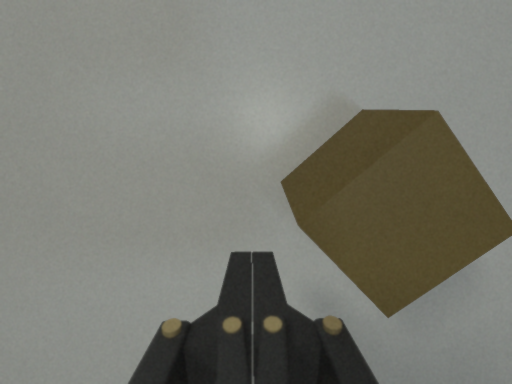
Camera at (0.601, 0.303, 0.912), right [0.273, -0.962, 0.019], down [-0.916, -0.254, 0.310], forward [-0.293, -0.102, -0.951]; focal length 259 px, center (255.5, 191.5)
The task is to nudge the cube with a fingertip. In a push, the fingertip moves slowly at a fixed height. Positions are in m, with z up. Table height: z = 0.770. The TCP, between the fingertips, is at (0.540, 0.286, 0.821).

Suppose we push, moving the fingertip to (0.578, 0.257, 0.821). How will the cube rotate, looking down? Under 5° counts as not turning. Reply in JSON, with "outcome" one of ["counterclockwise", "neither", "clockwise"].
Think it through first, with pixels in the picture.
The push goes from (252, 269) to (351, 204).
In the picture, it goes mostly right.
The center of mass is at (373, 201). Projected to the push's height, it's at (399, 220).
The push's line passes above the center of mass.
Pushing right, above the center of mass, turns it clockwise.
Answer: {"outcome": "clockwise"}
